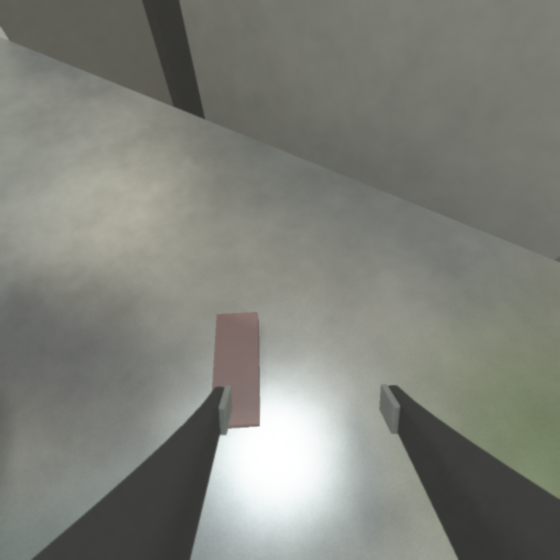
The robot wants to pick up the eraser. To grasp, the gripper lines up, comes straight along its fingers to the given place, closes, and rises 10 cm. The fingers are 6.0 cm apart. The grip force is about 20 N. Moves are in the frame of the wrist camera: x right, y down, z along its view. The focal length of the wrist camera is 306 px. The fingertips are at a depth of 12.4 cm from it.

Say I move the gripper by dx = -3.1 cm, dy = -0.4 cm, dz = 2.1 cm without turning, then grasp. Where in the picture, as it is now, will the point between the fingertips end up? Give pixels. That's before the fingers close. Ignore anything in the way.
(236, 371)

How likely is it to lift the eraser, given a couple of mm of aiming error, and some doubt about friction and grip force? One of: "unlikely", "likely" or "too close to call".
unlikely

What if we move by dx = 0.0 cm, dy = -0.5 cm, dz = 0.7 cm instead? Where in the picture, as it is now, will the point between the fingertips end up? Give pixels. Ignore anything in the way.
(304, 380)

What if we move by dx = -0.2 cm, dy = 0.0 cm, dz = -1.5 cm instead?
(303, 413)
